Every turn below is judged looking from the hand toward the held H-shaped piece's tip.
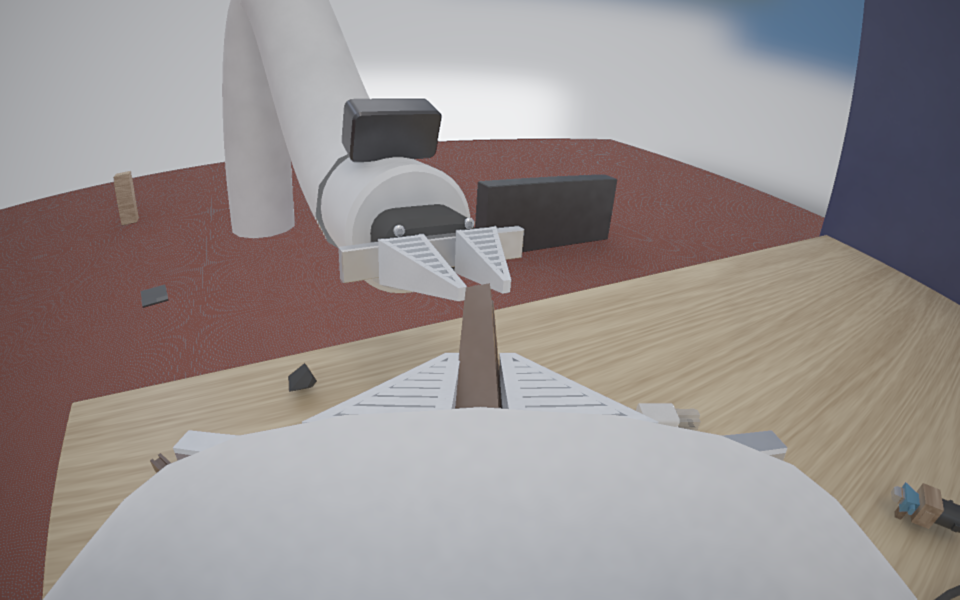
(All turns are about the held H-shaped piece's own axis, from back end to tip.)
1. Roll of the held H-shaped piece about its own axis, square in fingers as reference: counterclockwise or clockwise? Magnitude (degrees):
10.7° counterclockwise

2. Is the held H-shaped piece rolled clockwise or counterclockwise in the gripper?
Counterclockwise
